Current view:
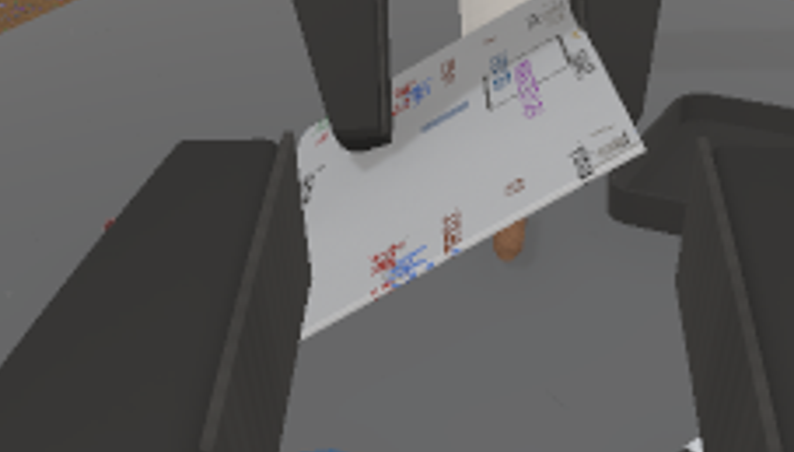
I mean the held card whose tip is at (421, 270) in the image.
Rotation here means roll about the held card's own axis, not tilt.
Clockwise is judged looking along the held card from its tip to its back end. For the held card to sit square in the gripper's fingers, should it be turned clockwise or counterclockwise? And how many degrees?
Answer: clockwise, 28°
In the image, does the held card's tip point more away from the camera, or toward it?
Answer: toward
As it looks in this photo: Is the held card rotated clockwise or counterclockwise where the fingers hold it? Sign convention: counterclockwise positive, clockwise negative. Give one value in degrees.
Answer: 28
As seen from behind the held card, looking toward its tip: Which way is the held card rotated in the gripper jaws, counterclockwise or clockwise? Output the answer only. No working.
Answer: clockwise
